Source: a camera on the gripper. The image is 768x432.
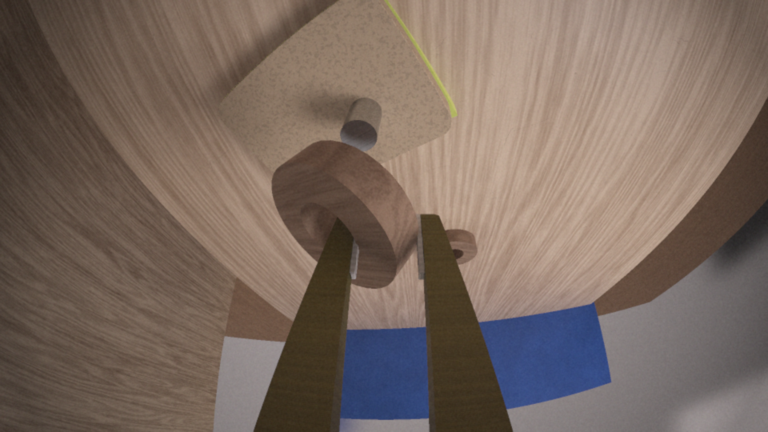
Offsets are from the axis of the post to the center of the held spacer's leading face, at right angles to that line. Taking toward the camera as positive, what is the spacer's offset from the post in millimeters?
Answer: -3.3 mm

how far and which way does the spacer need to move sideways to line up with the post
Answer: 5.3 mm left

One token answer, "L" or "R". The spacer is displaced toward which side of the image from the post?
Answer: R

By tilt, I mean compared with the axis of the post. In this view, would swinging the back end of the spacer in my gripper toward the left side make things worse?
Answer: Yes
